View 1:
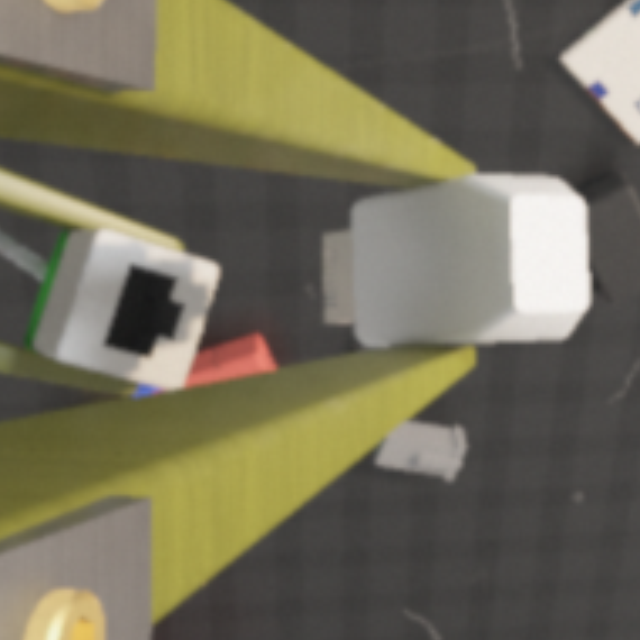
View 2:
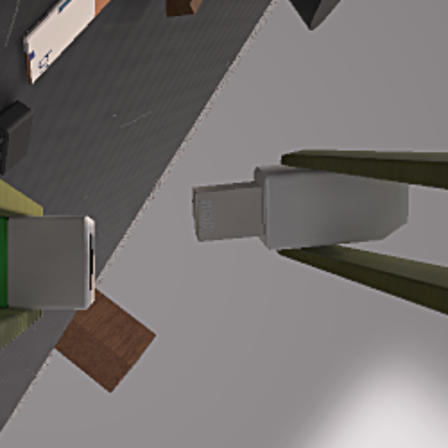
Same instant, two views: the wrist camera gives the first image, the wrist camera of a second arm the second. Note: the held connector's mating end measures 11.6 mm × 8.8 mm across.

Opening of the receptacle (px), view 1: (140, 311)
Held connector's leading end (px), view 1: (345, 279)
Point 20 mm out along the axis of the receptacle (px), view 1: (184, 318)
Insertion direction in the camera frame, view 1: [-0.52, 0.00, 0.85]
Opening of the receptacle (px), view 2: (90, 262)
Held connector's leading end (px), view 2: (195, 214)
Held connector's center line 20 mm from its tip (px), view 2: (282, 205)
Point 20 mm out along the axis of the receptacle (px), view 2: (186, 262)
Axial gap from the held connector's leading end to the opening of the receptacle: 23 mm
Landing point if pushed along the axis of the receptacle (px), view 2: (96, 215)
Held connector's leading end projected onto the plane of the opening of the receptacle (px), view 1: (281, 275)

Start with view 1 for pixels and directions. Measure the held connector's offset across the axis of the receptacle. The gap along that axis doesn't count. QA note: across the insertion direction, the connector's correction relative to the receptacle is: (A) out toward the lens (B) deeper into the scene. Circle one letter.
A

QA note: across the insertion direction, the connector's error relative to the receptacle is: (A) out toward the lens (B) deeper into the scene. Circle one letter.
B

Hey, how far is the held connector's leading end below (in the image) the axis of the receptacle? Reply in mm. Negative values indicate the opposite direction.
-7

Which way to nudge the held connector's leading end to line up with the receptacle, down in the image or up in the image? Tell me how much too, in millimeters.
7 mm down

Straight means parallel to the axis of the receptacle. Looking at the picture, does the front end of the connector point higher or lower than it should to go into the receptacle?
lower

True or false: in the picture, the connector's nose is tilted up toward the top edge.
False

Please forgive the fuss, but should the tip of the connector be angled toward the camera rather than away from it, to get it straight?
No

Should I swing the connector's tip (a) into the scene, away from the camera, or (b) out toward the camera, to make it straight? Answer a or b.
a

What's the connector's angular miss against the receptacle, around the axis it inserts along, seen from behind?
17.5 degrees counterclockwise

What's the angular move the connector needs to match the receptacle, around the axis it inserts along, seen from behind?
17.5 degrees clockwise
